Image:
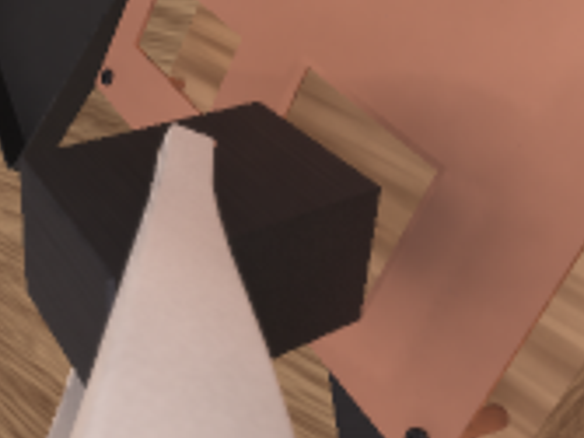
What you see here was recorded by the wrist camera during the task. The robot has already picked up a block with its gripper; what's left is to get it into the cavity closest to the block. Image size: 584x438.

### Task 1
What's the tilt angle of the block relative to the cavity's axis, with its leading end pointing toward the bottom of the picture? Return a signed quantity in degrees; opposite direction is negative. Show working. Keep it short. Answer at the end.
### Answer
Leading end at (310, 203)
50 mm back along its center line: (63, 285)
If it were straight, that would be at (81, 200)
The difference has a component of 89.3 px toward the bottom of the picture
At about 6.59 px/mm, that's 89.3 / 6.59 = 13.6 mm
Its rear end leans asin(13.6 / 50) = 16° that way, so its leading end points toward the top of the picture
Answer: -16
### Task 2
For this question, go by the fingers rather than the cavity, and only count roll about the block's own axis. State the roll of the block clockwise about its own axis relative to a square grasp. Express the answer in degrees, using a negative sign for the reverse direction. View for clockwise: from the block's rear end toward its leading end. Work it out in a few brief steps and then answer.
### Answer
Across its leading end, its midline runs from (303, 260) to (317, 142)
Square in the fingers, that would run from (298, 255) to (322, 147)
So it's rolled about 7° anticlockwise
Answer: -7
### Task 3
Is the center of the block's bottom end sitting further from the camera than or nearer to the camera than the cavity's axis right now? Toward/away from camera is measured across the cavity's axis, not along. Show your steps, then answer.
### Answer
Leading end at (310, 203), cavity at (329, 180)
Gap along the axis ≈ 13.7 mm
Pushed straight in, it lands at (356, 204)
Its miss has a component of 27.0 px nearer to the camera
Scale that way ≈ 3.62 px/mm
Offset = 27.0 / 3.62 = 7.5 mm
Answer: nearer
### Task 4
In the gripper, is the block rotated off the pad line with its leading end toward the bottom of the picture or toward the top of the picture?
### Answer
up
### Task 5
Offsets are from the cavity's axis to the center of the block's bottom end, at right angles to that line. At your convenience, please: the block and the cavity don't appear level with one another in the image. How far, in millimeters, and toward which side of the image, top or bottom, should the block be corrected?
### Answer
Toward the top, 4.6 mm
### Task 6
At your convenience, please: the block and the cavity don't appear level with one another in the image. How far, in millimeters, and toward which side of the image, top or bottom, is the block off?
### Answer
Toward the bottom, 4.6 mm
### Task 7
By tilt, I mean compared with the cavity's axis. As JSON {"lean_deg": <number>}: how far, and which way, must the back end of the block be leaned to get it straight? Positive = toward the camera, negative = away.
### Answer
{"lean_deg": 10}
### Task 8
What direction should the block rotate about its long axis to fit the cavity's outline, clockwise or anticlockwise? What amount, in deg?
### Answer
clockwise, 7°
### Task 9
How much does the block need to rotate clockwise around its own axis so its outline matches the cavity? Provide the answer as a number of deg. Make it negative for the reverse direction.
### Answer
+7
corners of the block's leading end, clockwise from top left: (263, 104), (381, 187), (361, 312), (254, 216)
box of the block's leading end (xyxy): [254, 104, 381, 312]
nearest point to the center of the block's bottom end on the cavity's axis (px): (283, 179)
